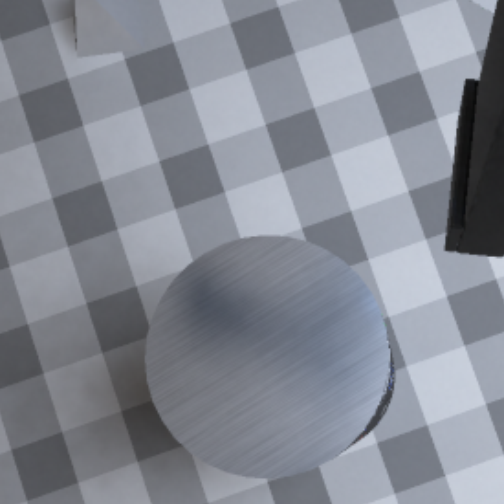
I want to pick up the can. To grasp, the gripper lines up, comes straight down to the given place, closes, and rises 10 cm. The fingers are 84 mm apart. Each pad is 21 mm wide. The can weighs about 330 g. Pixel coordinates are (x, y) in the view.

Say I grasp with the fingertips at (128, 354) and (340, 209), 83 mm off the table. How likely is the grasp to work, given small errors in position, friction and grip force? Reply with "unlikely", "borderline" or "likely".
unlikely
